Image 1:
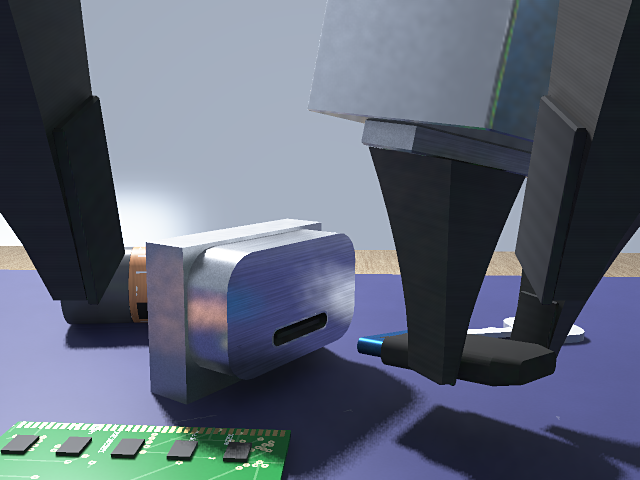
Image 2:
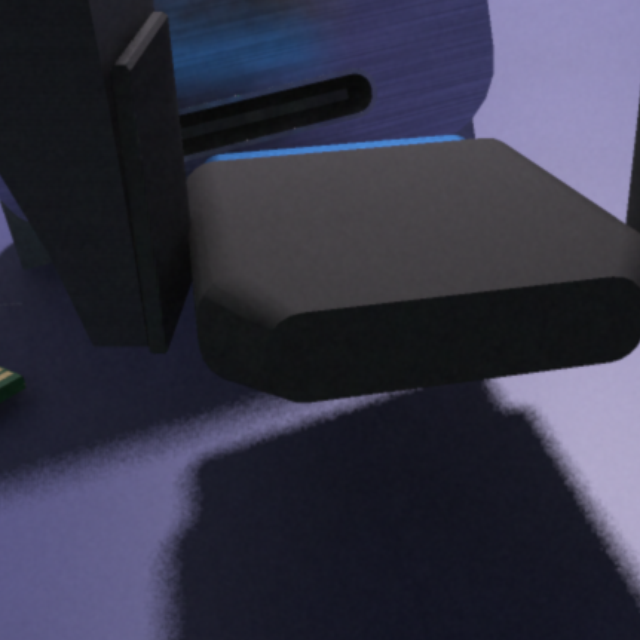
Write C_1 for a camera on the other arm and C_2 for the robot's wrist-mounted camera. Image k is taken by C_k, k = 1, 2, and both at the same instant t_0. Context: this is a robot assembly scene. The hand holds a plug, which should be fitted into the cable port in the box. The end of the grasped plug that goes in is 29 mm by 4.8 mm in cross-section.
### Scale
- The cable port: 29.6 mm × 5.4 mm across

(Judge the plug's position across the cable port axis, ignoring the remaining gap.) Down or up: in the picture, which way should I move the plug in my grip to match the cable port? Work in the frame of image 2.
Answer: down
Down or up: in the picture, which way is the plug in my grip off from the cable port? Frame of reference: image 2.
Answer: up
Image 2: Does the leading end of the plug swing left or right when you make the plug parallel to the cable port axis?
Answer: left
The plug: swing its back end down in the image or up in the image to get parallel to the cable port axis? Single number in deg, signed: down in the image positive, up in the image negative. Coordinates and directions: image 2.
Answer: 3
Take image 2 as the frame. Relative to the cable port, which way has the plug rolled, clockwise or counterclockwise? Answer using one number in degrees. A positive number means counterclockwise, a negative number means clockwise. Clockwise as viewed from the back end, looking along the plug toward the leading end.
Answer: -8
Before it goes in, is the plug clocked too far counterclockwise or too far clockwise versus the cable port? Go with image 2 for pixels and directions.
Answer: clockwise
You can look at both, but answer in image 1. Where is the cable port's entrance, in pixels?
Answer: (301, 328)
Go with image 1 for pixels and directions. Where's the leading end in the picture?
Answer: (384, 341)
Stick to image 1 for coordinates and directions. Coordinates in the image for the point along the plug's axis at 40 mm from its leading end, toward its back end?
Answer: (508, 362)
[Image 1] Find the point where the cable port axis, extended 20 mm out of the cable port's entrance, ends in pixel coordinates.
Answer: (352, 339)
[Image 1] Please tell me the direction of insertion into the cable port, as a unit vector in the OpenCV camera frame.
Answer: [-0.82, -0.10, 0.57]
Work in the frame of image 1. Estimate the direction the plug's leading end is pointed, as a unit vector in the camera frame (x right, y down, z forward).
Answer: [-0.76, -0.04, 0.65]
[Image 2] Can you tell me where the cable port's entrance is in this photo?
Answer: (265, 115)
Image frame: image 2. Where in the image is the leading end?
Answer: (339, 166)
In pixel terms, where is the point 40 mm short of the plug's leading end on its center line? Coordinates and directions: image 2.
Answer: (431, 294)
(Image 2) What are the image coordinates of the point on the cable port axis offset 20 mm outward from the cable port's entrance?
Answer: (299, 155)
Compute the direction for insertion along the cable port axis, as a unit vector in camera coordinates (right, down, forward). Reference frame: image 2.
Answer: [-0.32, -0.34, 0.89]
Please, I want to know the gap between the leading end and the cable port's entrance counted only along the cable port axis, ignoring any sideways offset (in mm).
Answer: 31 mm
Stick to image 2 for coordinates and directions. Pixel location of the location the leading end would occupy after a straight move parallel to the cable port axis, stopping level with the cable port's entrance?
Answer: (279, 103)
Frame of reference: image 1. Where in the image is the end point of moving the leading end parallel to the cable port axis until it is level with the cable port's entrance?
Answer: (305, 323)
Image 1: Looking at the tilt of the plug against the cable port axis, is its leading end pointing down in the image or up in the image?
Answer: down
